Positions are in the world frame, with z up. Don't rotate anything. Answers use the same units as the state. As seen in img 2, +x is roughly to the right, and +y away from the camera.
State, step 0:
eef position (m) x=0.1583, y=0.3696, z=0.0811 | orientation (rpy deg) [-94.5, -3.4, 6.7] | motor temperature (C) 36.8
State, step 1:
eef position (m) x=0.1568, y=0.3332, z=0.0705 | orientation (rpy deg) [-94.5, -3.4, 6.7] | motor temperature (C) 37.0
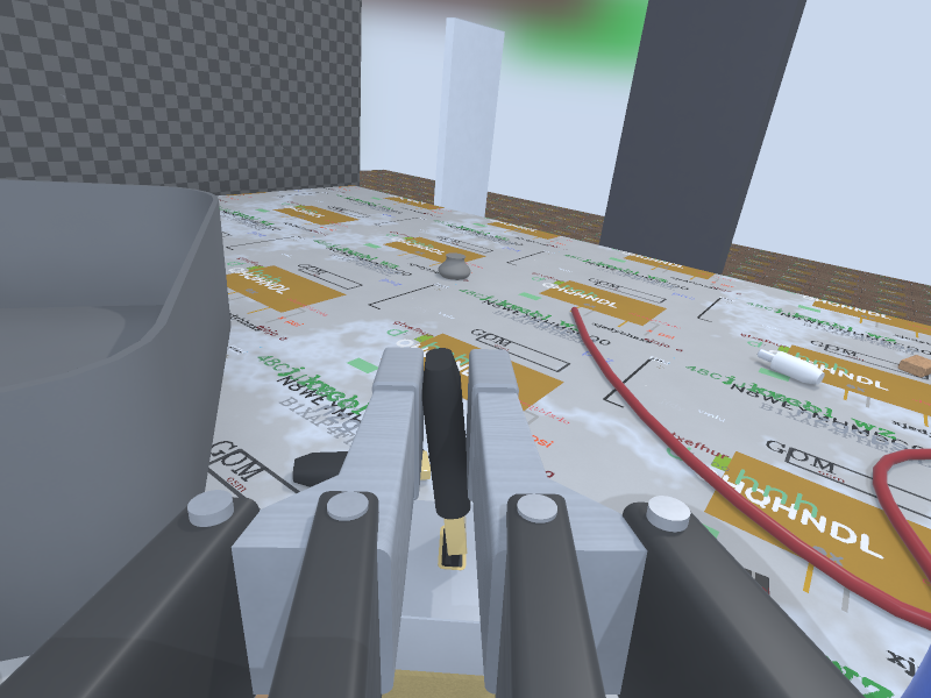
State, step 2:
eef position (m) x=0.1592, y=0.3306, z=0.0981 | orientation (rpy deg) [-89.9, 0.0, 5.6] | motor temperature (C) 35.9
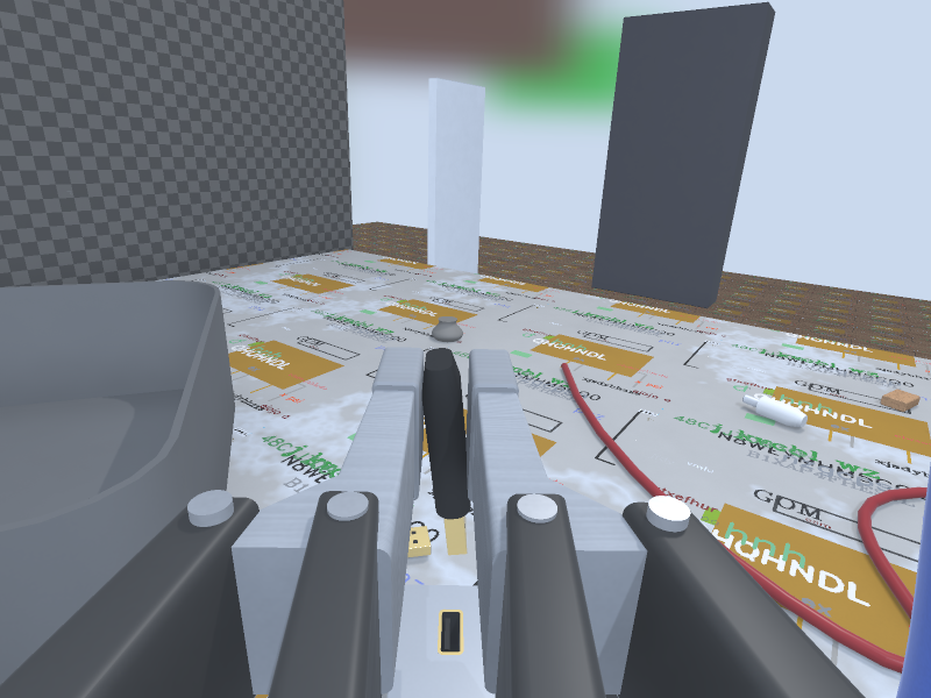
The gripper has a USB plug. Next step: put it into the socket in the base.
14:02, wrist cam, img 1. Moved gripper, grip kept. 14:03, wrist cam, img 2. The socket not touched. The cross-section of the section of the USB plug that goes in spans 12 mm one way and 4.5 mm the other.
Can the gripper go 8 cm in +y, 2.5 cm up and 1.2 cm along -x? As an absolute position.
x=0.1472, y=0.4106, z=0.1231

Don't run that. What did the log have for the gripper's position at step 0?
x=0.1583, y=0.3696, z=0.0811

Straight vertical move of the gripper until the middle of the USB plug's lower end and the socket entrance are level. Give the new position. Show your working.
Now at x=0.1592, y=0.3306, z=0.0981
Move by x=0.0000, y=0.0000, z=-0.0310
x: 0.1592 + 0.0000 = 0.1592
y: 0.3306 + 0.0000 = 0.3306
z: 0.0981 - 0.0310 = 0.0671
=> x=0.1592, y=0.3306, z=0.0671
